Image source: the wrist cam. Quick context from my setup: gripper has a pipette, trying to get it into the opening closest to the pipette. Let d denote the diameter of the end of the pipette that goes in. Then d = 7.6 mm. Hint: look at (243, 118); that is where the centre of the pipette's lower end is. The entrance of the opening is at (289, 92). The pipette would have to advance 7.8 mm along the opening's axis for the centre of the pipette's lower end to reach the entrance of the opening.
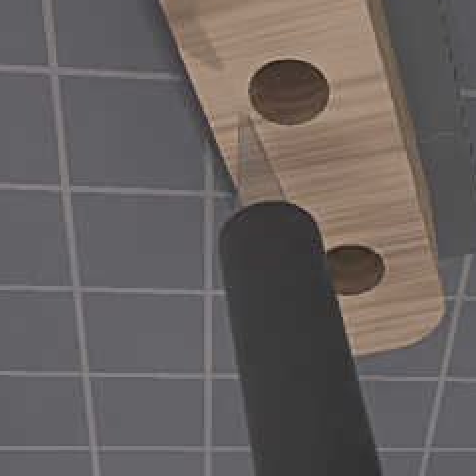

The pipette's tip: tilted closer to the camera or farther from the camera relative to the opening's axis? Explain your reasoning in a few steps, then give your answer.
Tip at (243, 118)
50 mm back along its center line: (301, 391)
If it were straight, that would be at (242, 414)
The difference has a component of 18.8 px closer to the camera
At about 6.22 px/mm, that's 18.8 / 6.22 = 3.0 mm
Its back end leans asin(3.0 / 50) = 3° that way, so its tip points farther from the camera
Final answer: Farther
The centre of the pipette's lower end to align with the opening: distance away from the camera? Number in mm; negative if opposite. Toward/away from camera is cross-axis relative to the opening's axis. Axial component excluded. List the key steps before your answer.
Tip at (243, 118), opening at (289, 92)
Gap along the axis ≈ 7.8 mm
Pushed straight in, it lands at (244, 83)
Its miss has a component of 8.8 px closer to the camera
Scale that way ≈ 6.11 px/mm
Offset = 8.8 / 6.11 = 1.4 mm
Final answer: +1.4
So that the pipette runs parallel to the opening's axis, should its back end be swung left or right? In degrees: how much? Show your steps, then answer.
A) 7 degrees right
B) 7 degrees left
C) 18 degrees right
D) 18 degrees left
Tip at (243, 118)
50 mm back along its center line: (301, 391)
If it were straight, that would be at (242, 414)
The difference has a component of 59.1 px right
At about 9.77 px/mm, that's 59.1 / 9.77 = 6.0 mm
Its back end leans asin(6.0 / 50) = 7° that way, so its tip points left
Final answer: B
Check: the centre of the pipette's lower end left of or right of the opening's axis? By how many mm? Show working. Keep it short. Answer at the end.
Tip at (243, 118), opening at (289, 92)
Gap along the axis ≈ 7.8 mm
Pushed straight in, it lands at (244, 83)
Its miss has a component of 44.9 px left
Scale that way ≈ 7.44 px/mm
Offset = 44.9 / 7.44 = 6.0 mm
Final answer: Left, 6.0 mm
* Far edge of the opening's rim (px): (289, 125)
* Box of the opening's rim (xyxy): [248, 58, 329, 125]
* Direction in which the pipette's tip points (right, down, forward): [-0.23, -0.69, 0.69]
